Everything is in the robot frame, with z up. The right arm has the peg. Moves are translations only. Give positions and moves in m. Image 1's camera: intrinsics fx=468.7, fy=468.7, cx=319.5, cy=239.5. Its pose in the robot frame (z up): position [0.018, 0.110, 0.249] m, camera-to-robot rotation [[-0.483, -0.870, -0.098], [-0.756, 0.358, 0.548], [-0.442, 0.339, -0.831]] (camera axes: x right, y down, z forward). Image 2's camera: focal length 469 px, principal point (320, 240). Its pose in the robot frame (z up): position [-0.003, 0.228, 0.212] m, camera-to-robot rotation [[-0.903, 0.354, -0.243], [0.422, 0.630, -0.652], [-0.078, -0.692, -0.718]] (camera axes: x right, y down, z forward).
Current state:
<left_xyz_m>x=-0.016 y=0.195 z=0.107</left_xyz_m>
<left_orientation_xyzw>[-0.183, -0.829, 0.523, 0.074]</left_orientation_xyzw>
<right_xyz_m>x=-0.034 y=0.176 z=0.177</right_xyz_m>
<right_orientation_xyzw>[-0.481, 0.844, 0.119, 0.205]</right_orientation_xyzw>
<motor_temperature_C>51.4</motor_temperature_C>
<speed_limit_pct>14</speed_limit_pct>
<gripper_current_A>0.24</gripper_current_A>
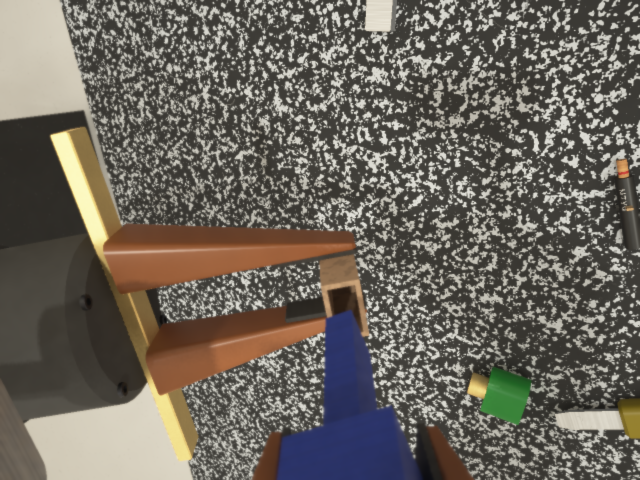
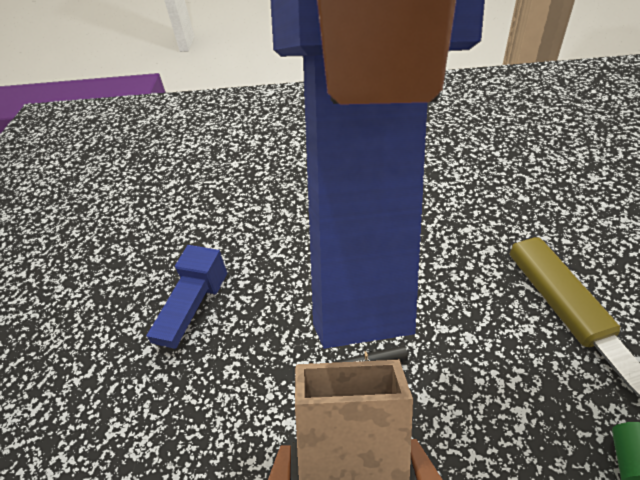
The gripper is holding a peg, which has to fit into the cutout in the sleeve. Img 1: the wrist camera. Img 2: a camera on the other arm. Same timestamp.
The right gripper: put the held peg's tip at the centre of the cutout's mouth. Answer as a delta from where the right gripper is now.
x=0.004 y=0.003 z=-0.010
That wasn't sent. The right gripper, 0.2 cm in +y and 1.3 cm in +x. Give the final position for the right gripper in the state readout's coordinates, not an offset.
x=-0.021 y=0.178 z=0.177
